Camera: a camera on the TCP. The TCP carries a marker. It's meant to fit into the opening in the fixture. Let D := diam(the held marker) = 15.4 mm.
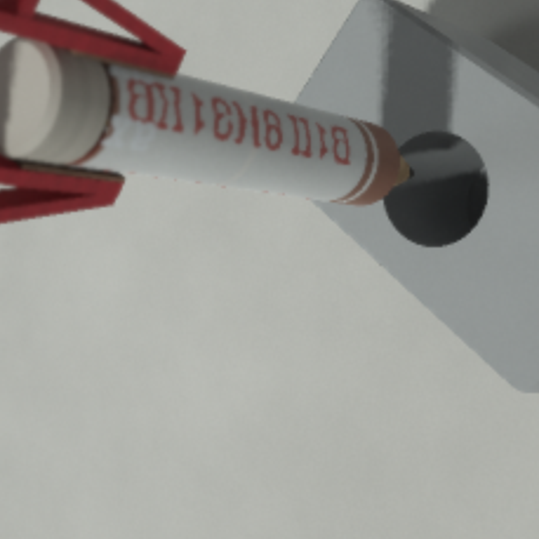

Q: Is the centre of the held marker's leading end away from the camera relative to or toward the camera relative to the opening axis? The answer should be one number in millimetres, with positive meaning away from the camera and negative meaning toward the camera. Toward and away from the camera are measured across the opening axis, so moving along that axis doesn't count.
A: +5
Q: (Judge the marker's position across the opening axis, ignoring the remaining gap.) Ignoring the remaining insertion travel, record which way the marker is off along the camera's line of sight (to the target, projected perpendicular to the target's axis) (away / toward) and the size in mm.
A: Away, 5 mm
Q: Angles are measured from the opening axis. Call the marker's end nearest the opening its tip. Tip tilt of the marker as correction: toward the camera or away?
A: As correction, the tip should be tilted 3° toward the camera.
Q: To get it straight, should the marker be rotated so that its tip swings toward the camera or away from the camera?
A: Toward the camera
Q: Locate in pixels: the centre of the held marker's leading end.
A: (410, 173)
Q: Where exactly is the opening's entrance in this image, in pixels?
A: (433, 188)
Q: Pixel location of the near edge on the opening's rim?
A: (487, 200)
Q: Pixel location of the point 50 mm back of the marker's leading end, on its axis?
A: (264, 144)
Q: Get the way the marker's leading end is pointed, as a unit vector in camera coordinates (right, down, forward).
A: [0.67, 0.14, 0.73]
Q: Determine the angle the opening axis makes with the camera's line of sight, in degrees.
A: 29°
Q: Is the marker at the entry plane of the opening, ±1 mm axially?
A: Yes
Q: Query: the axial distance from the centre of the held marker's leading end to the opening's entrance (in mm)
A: 0 mm
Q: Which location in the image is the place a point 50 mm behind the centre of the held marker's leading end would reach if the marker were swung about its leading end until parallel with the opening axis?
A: (254, 139)
